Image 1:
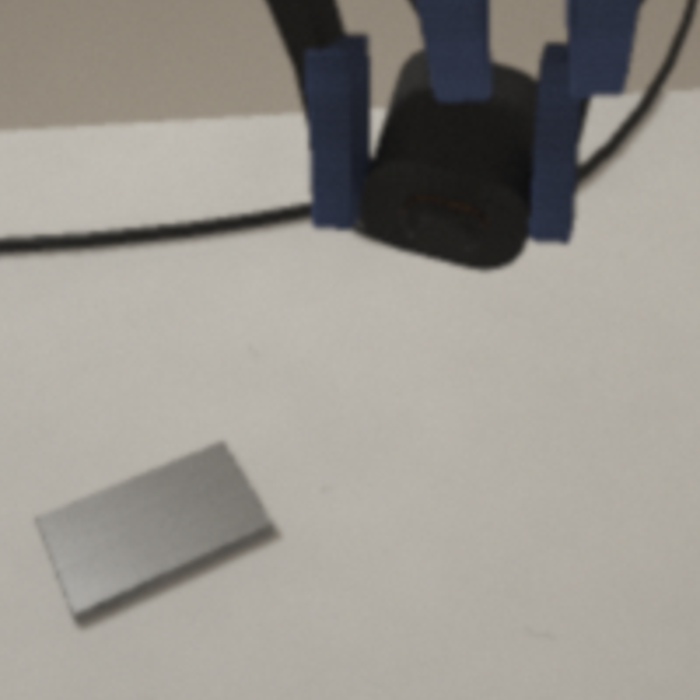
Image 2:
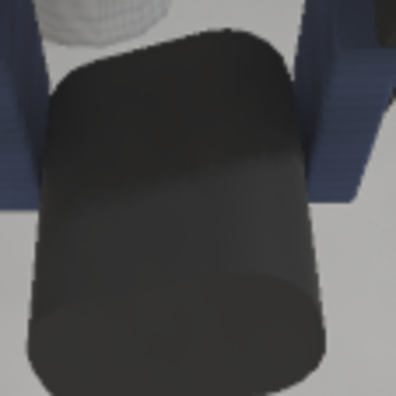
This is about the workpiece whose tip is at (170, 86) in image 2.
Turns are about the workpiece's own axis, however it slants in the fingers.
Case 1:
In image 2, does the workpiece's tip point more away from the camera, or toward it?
away

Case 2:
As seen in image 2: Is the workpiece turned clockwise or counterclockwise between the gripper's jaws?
counterclockwise

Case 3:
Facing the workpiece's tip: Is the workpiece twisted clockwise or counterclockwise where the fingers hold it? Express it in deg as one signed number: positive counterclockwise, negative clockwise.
-15

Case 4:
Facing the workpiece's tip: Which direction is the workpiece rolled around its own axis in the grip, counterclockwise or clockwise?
clockwise
